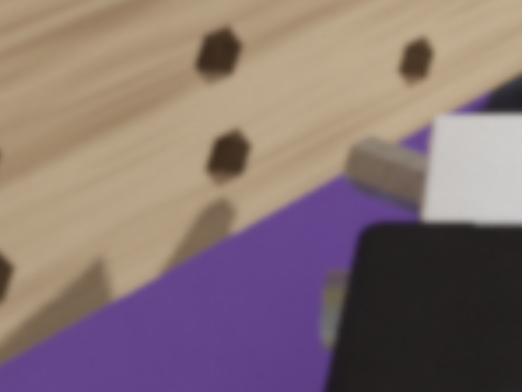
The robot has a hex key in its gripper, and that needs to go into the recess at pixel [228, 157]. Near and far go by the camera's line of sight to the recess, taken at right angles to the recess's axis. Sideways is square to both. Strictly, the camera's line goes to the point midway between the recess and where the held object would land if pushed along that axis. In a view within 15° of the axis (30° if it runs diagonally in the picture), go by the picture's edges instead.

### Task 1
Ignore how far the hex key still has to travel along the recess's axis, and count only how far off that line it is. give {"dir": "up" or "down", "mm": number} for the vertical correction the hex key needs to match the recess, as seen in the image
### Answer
{"dir": "down", "mm": 4.5}
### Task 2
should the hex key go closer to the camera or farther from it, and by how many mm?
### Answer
closer to the camera, 5.2 mm
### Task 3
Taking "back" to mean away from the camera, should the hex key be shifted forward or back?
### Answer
forward
